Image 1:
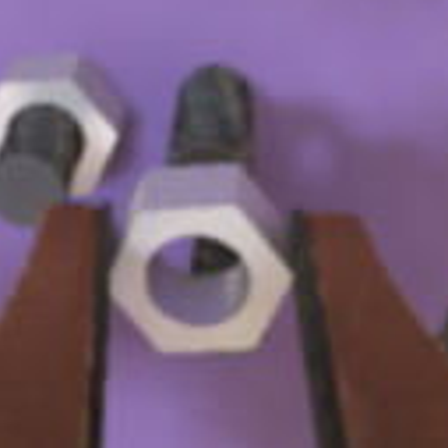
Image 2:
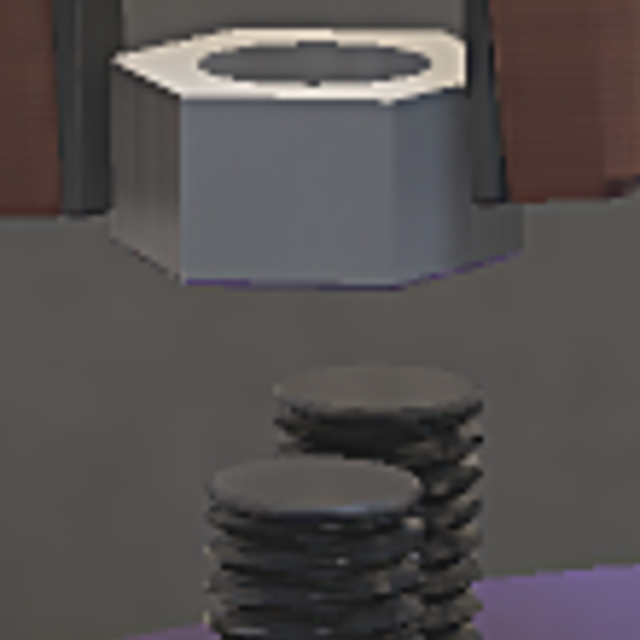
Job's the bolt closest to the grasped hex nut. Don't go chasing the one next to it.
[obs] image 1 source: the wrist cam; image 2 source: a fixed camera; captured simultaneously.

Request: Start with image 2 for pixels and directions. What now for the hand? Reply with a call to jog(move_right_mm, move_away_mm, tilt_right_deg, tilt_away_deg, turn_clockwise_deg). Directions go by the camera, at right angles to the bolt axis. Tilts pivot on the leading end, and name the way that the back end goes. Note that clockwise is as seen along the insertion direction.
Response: jog(0.0, 0.0, 1, 0, 0)
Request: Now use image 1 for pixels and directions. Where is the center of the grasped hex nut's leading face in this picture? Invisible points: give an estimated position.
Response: (201, 232)
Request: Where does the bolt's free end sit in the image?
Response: (206, 181)
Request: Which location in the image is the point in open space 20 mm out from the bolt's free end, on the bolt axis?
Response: (191, 320)
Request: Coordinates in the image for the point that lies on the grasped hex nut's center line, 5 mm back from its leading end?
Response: (198, 267)
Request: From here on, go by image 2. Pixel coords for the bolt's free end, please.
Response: (315, 481)
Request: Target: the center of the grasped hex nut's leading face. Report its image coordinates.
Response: (315, 252)
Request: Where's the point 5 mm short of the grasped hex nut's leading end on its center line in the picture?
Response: (315, 113)
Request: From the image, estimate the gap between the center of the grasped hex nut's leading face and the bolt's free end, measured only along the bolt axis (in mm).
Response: 8.3
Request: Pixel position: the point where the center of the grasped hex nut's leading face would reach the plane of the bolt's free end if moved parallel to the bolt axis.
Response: (314, 481)
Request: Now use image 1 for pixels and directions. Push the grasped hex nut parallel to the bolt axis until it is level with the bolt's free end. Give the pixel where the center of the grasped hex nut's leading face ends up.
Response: (207, 181)
